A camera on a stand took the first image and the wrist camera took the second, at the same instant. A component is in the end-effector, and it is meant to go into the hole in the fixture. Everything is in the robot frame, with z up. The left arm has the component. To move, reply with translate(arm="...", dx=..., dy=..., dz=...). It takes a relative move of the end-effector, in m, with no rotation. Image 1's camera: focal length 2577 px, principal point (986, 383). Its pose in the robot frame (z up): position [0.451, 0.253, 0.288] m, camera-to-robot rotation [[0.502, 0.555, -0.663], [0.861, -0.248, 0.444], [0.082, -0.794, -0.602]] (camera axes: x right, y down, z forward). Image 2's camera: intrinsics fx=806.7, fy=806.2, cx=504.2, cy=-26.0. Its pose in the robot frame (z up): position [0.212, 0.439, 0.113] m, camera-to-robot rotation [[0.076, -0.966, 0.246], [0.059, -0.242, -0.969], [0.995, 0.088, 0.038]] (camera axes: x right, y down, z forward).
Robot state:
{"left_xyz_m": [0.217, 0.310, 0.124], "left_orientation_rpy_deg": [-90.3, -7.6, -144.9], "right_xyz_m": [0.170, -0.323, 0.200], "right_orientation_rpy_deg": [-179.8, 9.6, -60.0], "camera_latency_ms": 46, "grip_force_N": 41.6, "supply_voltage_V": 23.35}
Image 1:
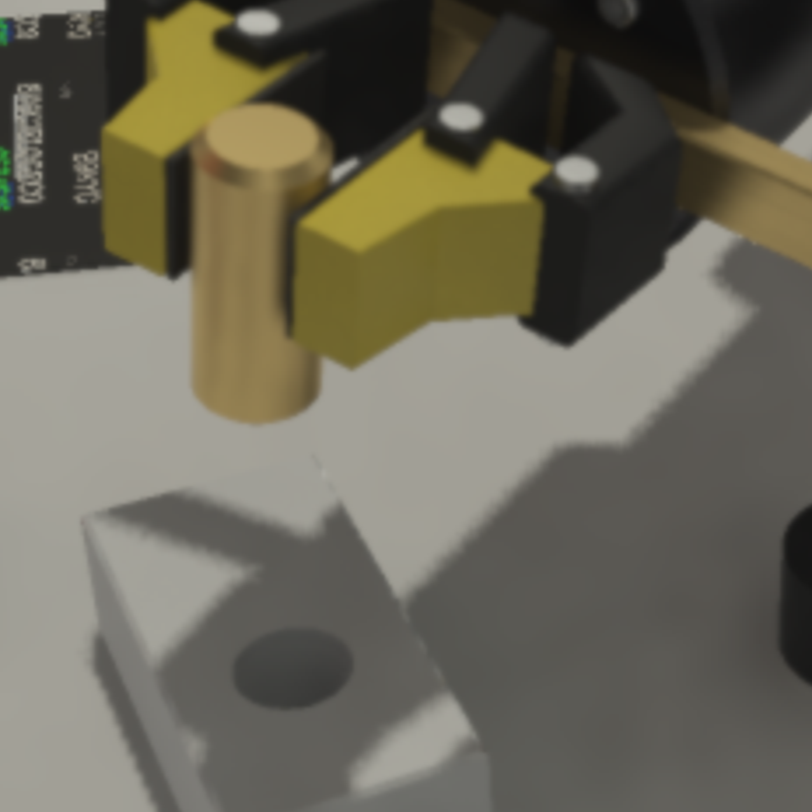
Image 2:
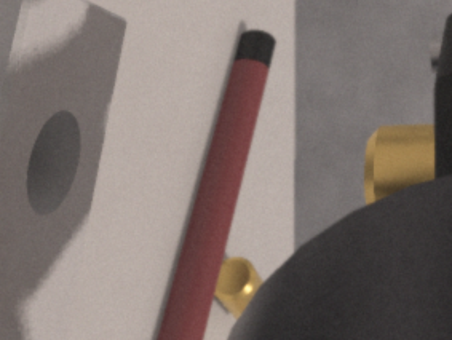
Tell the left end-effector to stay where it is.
translate(arm="left", dx=0.000, dy=0.000, dz=0.000)
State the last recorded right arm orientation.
[-179.8, 9.6, -60.0]
